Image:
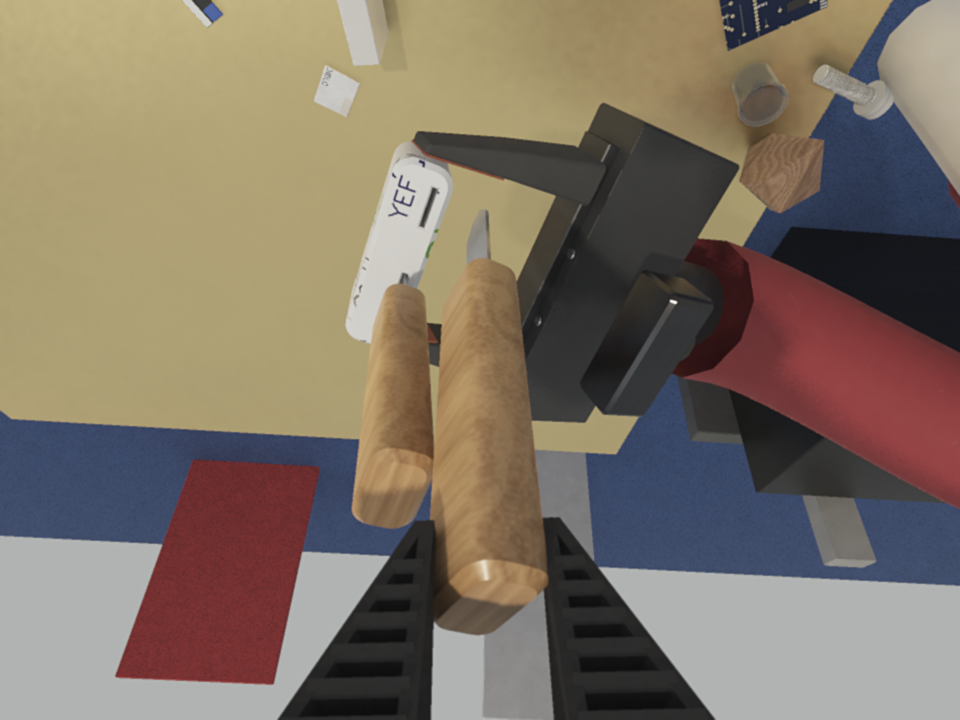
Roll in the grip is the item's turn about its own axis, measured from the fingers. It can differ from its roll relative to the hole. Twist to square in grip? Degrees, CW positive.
-28°
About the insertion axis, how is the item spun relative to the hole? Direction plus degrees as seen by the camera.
CW 4°
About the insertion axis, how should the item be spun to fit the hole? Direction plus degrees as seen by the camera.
CCW 4°
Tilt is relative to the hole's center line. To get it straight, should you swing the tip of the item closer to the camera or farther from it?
farther
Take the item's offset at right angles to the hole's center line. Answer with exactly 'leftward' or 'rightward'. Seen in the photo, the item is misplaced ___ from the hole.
rightward
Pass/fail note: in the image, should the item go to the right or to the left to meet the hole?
To the left
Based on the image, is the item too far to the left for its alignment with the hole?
No
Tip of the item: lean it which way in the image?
Left
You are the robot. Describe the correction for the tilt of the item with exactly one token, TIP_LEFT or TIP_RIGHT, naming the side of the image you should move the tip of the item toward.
TIP_LEFT
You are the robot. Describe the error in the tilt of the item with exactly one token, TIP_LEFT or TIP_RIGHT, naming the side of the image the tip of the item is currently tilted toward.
TIP_RIGHT
